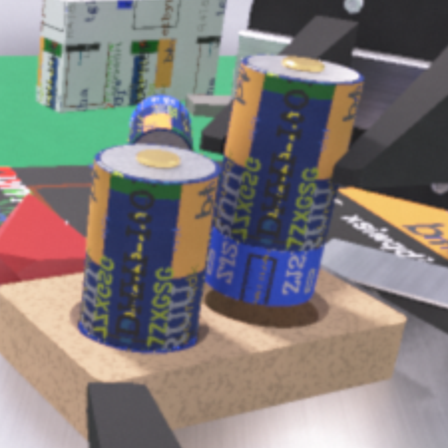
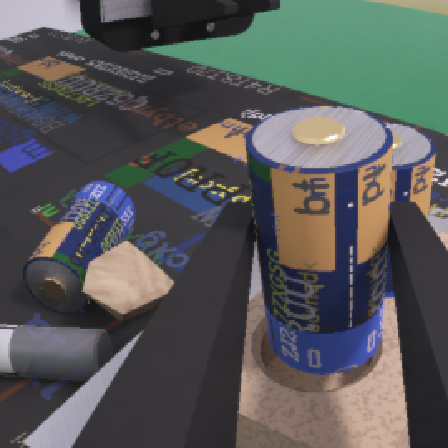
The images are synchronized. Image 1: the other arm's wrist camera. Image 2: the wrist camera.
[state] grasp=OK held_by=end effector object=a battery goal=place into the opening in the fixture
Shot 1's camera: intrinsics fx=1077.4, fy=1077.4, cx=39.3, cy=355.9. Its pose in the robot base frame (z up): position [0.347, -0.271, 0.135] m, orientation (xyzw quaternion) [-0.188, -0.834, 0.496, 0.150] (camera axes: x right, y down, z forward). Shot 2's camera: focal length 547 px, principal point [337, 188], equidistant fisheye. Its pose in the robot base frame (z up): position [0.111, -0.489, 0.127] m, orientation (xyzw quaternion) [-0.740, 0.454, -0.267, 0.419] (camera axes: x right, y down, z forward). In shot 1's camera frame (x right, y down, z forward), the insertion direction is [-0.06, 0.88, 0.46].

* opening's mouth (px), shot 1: [262, 299]
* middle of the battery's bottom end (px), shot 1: [257, 283]
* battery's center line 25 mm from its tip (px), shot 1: [278, 180]
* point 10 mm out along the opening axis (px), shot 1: [269, 259]
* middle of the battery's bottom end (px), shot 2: [325, 331]
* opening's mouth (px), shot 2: [316, 341]
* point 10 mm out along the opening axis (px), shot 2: [316, 310]
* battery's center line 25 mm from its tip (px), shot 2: [322, 246]
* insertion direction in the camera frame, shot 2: [-0.01, 0.86, 0.51]
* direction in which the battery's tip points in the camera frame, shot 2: [0.01, 0.84, 0.54]
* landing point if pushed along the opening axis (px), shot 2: [325, 341]
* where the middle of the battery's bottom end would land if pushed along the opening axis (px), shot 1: [254, 296]

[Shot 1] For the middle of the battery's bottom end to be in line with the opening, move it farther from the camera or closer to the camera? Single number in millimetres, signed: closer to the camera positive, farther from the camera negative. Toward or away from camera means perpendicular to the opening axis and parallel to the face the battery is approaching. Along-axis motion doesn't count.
1

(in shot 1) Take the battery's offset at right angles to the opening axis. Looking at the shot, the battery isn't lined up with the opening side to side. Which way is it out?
Left

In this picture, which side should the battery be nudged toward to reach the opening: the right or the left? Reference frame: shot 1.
It should be nudged toward the right.

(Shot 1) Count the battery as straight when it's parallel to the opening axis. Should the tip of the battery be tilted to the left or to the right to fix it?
The tip should be tilted to the right.

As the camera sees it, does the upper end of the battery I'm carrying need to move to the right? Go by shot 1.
No

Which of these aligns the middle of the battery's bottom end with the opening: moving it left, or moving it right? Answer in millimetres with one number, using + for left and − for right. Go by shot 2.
2

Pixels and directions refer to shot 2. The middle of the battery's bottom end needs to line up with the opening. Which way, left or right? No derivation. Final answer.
left
